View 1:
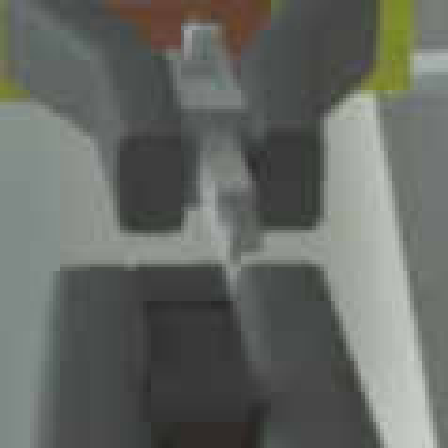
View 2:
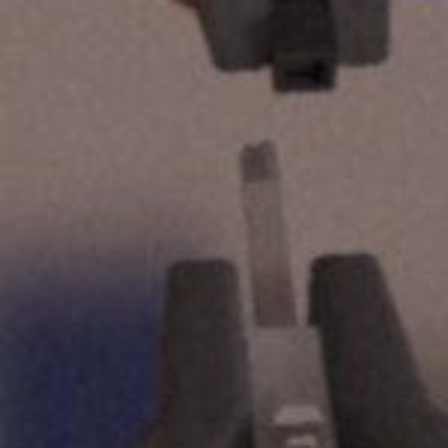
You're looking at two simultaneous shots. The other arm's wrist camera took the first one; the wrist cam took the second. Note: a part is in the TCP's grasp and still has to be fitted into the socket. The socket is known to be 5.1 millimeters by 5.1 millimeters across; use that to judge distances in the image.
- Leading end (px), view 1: [244, 249]
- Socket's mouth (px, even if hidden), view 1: [178, 302]
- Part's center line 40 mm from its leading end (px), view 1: [201, 117]
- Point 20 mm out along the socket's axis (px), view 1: [161, 209]
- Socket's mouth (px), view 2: [306, 75]
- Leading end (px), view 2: [256, 147]
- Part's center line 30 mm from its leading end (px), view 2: [283, 394]
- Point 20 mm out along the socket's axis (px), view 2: [328, 210]
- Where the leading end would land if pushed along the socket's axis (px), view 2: [248, 78]
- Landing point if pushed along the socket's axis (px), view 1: [259, 302]
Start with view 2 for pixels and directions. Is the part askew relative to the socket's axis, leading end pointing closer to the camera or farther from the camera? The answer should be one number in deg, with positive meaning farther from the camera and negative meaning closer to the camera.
-3
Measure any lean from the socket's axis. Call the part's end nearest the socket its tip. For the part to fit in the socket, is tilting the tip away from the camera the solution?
Yes
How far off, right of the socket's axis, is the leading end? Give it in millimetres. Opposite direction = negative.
-8
